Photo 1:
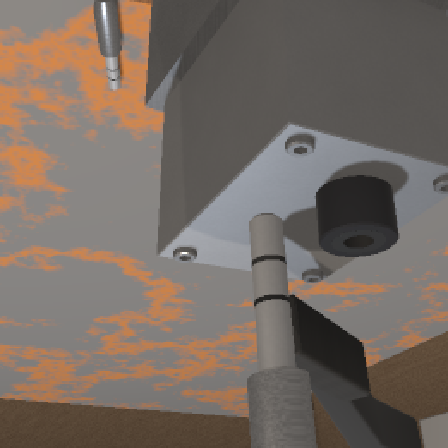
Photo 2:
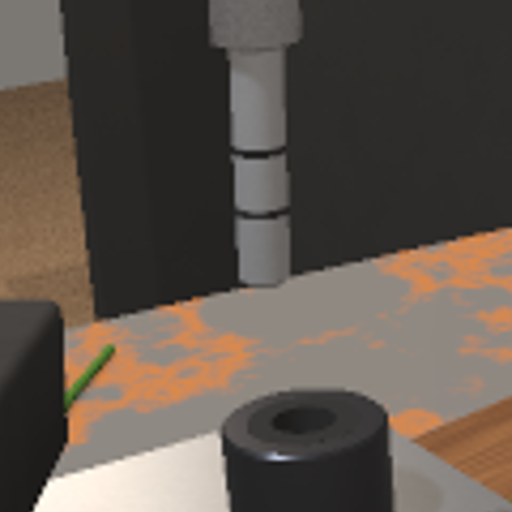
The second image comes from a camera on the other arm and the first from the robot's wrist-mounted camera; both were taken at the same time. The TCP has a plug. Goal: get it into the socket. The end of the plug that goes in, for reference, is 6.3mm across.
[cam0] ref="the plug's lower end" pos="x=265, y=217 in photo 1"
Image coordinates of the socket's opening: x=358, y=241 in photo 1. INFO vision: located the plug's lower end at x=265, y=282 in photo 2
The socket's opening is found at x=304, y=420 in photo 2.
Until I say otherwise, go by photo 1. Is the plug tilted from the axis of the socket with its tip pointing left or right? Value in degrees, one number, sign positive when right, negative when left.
-2

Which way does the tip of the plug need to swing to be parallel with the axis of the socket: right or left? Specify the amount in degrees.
Right, 2°

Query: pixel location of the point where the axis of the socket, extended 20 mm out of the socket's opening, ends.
x=368, y=330

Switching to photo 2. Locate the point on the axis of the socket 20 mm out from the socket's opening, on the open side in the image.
x=288, y=236

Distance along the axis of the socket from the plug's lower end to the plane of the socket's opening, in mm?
5 mm

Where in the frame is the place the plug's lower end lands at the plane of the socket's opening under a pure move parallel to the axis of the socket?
x=268, y=321

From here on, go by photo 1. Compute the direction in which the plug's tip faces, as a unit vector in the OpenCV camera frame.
[-0.11, -0.84, 0.53]

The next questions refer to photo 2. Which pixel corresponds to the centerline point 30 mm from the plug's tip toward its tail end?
x=255, y=39

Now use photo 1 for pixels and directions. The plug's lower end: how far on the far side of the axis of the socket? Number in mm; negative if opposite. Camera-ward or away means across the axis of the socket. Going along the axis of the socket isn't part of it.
-25

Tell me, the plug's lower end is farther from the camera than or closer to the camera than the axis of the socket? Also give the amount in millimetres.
Closer, 25 mm

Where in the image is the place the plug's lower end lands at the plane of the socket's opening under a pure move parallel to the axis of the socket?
x=264, y=194

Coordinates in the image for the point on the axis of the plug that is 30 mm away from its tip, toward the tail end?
x=278, y=377
